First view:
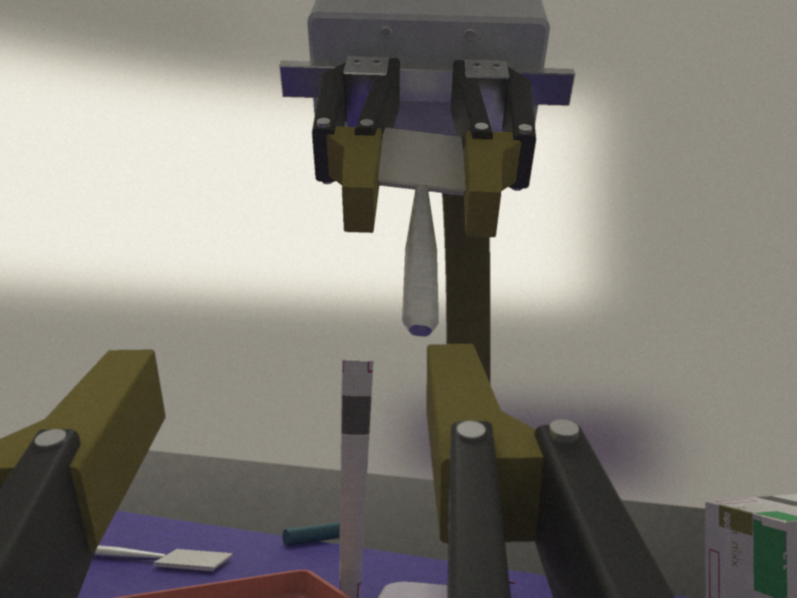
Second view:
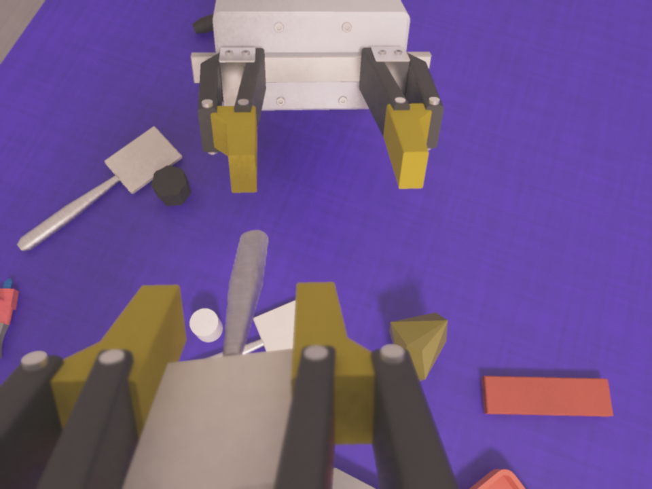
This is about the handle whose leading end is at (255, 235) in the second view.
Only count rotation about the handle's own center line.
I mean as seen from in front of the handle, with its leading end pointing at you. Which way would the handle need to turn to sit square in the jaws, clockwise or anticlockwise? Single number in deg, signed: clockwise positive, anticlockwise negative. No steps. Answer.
-6

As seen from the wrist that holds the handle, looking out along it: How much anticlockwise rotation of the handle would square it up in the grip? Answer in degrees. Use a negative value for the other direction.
-6

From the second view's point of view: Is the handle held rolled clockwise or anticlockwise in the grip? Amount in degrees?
Anticlockwise, 6°
